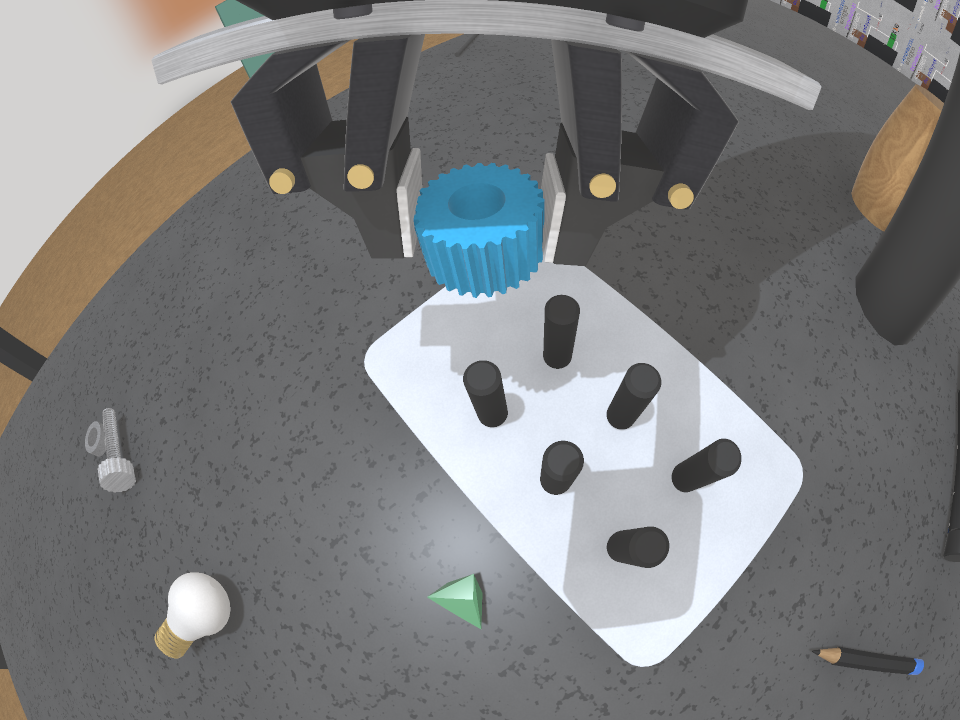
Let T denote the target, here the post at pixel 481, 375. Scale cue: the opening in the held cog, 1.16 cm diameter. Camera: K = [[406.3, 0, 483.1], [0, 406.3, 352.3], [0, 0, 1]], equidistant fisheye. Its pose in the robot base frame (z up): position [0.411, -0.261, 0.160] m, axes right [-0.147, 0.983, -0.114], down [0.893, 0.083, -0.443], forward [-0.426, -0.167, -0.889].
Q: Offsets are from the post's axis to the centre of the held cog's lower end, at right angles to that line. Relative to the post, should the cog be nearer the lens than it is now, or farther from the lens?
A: Nearer

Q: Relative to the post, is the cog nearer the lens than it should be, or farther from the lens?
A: Farther

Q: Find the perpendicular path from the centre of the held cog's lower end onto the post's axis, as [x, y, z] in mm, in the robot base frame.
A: [16.3, -2.4, 0.0]

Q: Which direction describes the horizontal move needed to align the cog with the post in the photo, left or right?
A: Left

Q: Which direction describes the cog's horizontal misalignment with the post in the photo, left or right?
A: Right

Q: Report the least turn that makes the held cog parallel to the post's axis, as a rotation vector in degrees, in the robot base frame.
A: [0, 2, 0]

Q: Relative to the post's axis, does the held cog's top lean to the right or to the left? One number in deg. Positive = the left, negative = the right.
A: -1

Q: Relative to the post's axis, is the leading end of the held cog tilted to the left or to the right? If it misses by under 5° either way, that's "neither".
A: neither

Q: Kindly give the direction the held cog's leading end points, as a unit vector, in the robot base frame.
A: [0.04, 0.00, -1.00]

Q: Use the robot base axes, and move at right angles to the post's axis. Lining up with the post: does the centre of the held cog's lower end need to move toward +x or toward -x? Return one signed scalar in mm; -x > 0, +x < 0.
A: -16.3

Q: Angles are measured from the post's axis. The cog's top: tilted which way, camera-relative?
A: Away from the camera.
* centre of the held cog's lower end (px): [484, 250]
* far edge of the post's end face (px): [478, 362]
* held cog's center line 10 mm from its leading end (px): [479, 218]
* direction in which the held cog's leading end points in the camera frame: [0.11, 0.48, 0.87]
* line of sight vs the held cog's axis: 43°

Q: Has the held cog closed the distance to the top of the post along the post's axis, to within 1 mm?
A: no
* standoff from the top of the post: 34.9 mm
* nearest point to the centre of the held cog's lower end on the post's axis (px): [461, 309]
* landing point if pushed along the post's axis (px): [497, 326]
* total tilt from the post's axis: 2°
